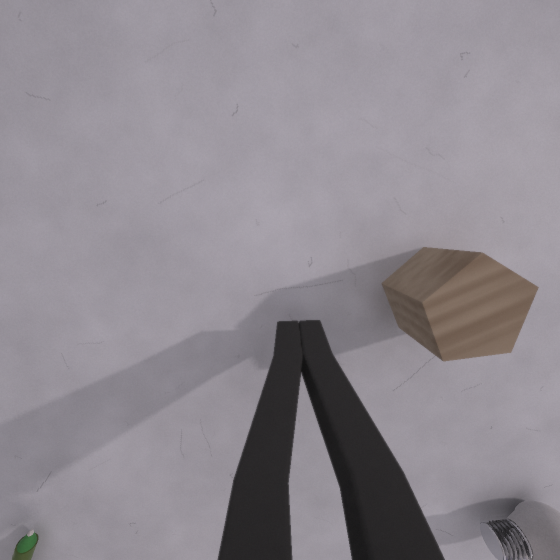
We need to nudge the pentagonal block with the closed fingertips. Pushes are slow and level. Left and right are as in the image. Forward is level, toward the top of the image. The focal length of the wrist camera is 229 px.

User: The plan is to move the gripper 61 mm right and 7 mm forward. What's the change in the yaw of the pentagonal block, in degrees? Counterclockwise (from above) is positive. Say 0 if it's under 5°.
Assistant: 10

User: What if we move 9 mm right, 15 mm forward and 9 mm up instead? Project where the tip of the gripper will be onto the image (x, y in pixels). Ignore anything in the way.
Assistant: [321, 307]

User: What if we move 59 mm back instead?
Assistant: [296, 434]
